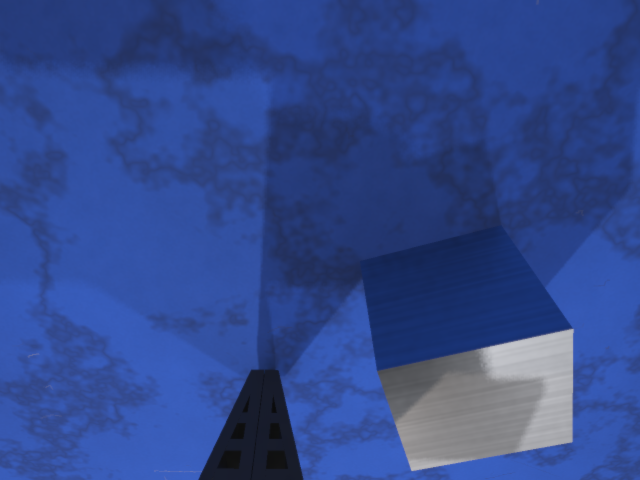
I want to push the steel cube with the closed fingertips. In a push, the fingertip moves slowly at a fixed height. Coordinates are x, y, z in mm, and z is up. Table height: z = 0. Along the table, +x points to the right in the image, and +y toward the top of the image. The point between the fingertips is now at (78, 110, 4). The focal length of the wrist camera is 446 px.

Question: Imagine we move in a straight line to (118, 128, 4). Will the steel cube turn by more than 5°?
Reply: Yes.
